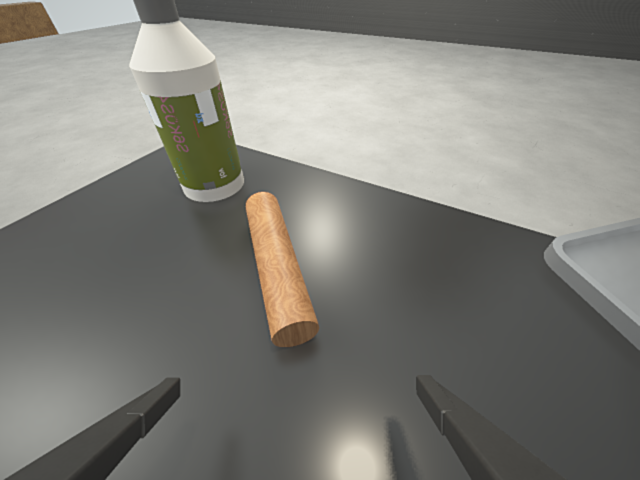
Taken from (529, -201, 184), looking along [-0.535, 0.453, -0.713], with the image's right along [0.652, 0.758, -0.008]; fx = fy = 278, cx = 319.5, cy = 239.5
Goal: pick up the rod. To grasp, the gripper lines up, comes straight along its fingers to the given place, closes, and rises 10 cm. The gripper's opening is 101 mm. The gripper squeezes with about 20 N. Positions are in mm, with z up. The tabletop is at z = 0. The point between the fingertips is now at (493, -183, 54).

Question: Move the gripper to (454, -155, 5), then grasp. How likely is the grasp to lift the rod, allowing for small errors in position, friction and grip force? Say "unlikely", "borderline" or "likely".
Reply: borderline
